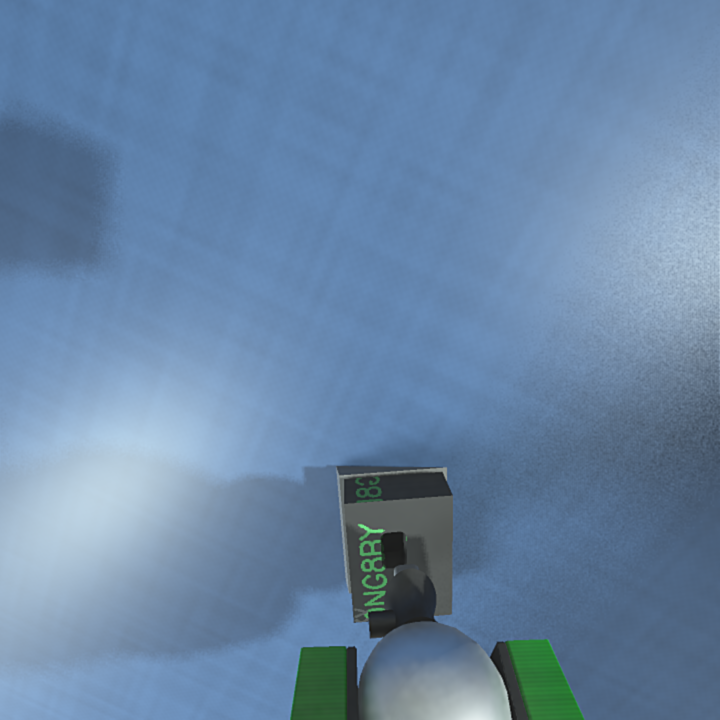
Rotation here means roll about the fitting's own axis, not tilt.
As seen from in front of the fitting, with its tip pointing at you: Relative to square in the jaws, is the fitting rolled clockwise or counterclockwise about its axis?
Clockwise
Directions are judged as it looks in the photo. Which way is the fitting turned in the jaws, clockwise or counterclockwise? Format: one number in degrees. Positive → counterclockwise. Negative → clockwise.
4
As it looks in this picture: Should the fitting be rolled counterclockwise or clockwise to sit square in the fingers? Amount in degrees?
Clockwise, 4°
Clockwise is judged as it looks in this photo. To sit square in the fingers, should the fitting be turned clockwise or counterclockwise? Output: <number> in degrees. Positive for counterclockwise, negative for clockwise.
-4
